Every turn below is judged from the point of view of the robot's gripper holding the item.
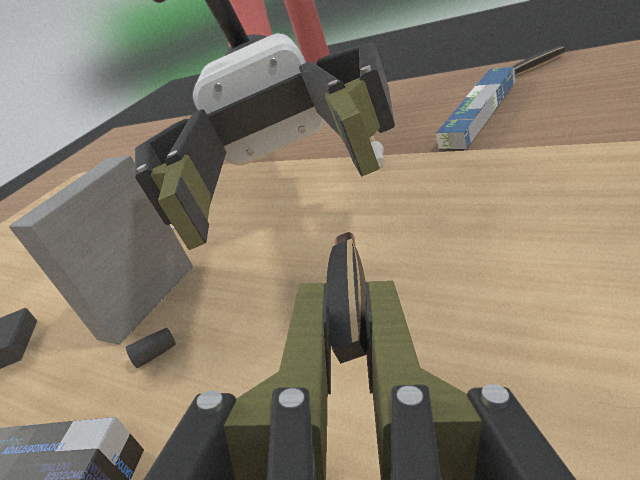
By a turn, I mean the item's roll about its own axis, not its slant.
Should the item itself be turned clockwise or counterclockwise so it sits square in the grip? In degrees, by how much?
clockwise, 22°
